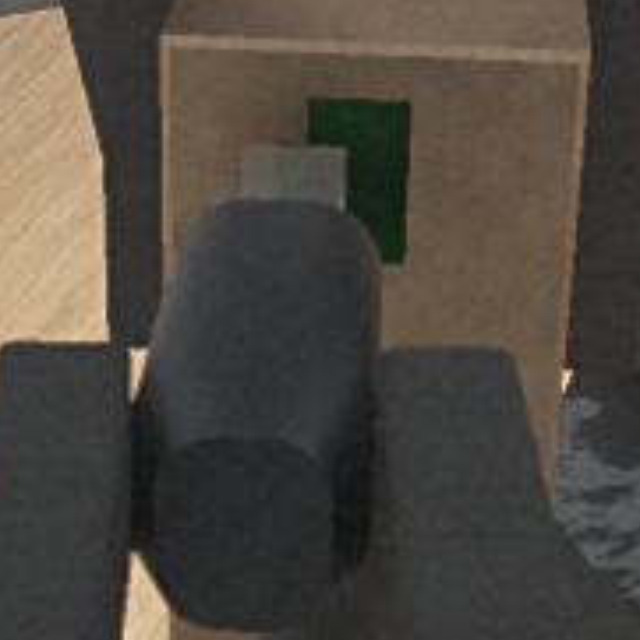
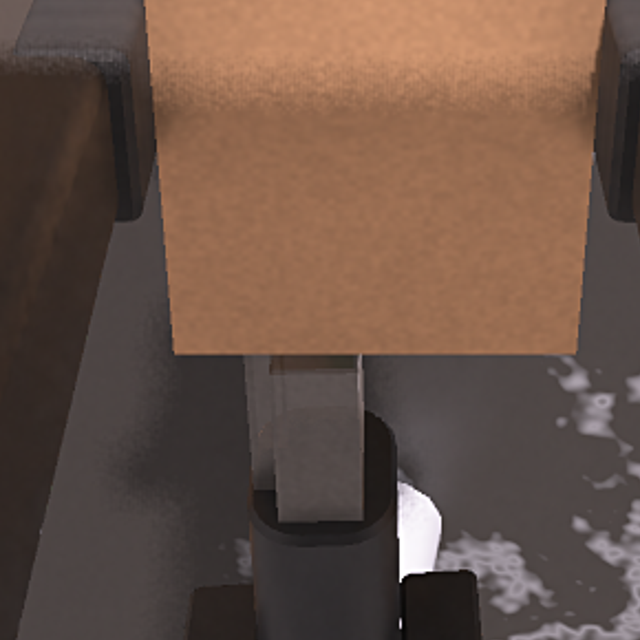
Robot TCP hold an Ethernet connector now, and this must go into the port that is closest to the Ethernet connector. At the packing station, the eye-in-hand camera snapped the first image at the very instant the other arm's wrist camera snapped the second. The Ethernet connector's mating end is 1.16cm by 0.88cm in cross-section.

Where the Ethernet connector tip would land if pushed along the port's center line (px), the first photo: [299, 194]
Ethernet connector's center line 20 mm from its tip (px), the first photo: [272, 348]
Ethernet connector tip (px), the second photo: [315, 319]
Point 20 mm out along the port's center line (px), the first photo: [338, 310]
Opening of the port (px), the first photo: [357, 182]
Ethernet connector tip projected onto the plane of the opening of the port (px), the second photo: [314, 258]
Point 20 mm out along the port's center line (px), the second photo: [365, 458]

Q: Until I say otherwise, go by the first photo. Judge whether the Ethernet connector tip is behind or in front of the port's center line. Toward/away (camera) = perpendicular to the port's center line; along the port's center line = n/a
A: Behind

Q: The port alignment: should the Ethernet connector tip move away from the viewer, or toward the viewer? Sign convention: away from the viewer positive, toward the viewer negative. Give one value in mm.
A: -1.5

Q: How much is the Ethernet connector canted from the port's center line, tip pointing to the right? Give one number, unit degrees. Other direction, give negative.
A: -1
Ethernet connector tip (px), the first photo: [292, 230]

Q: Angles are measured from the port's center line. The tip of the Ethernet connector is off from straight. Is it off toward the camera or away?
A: away

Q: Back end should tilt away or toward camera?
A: away
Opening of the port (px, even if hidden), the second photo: [365, 267]

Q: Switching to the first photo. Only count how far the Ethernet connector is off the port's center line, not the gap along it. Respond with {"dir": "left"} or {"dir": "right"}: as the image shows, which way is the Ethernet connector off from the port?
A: {"dir": "left"}

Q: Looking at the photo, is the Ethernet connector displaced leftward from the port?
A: Yes
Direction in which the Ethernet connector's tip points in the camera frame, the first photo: [0.06, -0.43, 0.90]

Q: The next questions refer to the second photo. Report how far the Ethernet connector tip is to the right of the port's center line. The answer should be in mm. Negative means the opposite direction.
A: -3.8

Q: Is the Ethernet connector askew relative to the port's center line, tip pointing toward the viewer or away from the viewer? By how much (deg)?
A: 4 degrees away

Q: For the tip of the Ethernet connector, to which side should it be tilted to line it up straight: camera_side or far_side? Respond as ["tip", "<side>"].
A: ["tip", "camera_side"]
